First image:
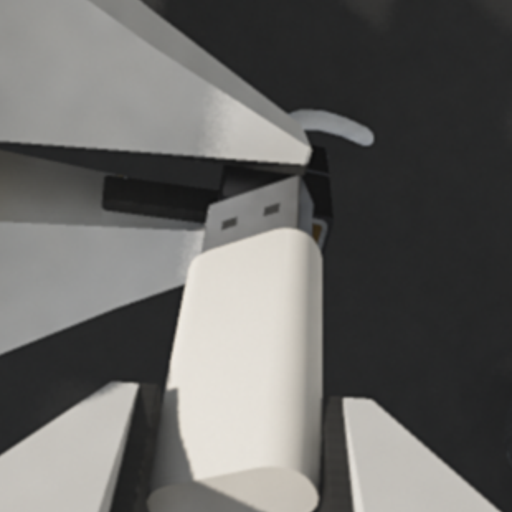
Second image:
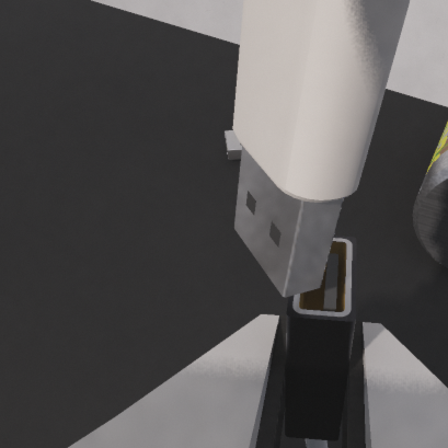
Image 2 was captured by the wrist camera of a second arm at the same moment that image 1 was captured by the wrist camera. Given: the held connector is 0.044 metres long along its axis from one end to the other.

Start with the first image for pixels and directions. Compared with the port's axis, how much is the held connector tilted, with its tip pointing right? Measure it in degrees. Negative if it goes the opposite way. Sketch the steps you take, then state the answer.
Tip at [260, 204]
30 mm back along its center line: [242, 381]
If it were straight, that would be at [251, 348]
The difference has a component of 7.7 px left
At about 10.69 px/mm, that's 7.7 / 10.69 = 0.7 mm
Its tail end leans asin(0.7 / 30) = 1° that way, so its tip points right
=> +1
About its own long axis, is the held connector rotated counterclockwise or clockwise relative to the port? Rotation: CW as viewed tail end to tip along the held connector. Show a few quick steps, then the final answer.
Across its tip, its midline runs from [216, 219] to [307, 189]
Matched to the port, that would run from [212, 194] to [308, 214]
So it's rolled about 34° counterclockwise
=> Counterclockwise
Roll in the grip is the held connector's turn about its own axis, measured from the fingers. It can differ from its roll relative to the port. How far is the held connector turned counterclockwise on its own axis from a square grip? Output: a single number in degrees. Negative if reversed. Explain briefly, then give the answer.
Across its tip, its midline runs from [216, 219] to [307, 189]
Square in the fingers, that would run from [211, 200] to [309, 208]
So it's rolled about 26° counterclockwise
=> +26
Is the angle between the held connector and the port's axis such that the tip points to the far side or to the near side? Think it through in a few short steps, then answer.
Tip at [260, 204]
30 mm back along its center line: [242, 381]
If it were straight, that would be at [251, 348]
The difference has a component of 34.6 px to the far side
At about 8.51 px/mm, that's 34.6 / 8.51 = 4.1 mm
Its tail end leans asin(4.1 / 30) = 8° that way, so its tip points to the near side
=> Near side
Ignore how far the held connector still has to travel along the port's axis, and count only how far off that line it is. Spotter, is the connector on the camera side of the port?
Yes
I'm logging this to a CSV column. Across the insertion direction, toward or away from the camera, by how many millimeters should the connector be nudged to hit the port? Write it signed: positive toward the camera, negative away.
-5.8
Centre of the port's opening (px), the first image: [271, 232]
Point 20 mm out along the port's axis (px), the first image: [268, 317]
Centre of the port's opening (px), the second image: [324, 273]
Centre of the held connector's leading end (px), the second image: [275, 257]
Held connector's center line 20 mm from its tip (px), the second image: [307, 71]
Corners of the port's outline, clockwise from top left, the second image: [307, 239], [346, 242], [344, 313], [298, 309]
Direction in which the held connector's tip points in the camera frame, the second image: [-0.18, 0.71, 0.68]
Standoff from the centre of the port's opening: 3.9 mm
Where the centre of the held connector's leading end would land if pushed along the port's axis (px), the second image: [275, 284]
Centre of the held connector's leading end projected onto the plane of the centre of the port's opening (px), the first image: [261, 190]
